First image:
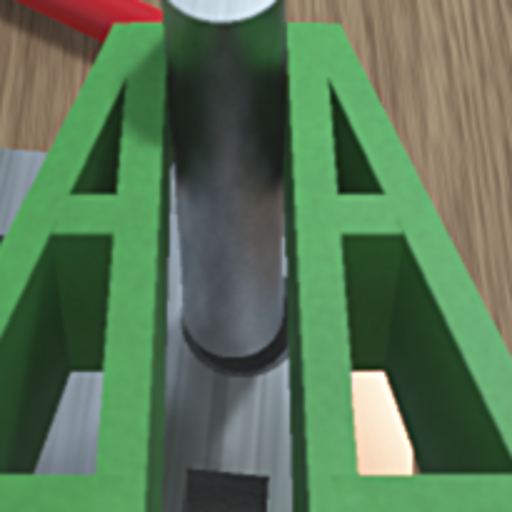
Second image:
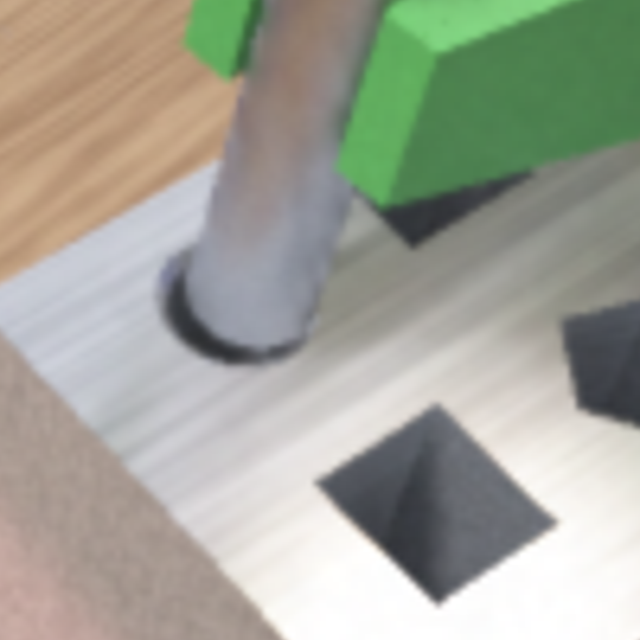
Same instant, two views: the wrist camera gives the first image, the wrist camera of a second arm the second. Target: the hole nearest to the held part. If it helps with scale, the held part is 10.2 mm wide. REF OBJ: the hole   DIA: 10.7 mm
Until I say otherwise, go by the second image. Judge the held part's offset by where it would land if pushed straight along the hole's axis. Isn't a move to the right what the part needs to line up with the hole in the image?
No
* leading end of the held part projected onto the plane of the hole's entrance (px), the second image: (246, 307)
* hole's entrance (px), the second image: (235, 302)
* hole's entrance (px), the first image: (242, 316)
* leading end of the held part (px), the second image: (251, 293)
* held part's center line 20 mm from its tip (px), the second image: (299, 136)
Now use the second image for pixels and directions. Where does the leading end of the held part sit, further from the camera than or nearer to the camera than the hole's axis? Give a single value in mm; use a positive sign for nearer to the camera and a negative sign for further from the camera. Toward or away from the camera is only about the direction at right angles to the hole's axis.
0
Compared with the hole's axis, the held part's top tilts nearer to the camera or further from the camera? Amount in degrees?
nearer, 2.2 deg
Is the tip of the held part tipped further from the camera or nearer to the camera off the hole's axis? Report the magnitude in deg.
further, 2.2 deg
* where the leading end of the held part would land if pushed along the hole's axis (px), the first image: (233, 319)
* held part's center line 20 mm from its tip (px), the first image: (229, 194)
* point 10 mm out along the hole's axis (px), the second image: (259, 224)
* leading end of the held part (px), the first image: (233, 309)
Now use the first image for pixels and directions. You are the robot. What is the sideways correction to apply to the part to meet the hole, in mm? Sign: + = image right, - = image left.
+1 mm
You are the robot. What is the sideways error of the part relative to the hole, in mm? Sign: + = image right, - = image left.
-1 mm
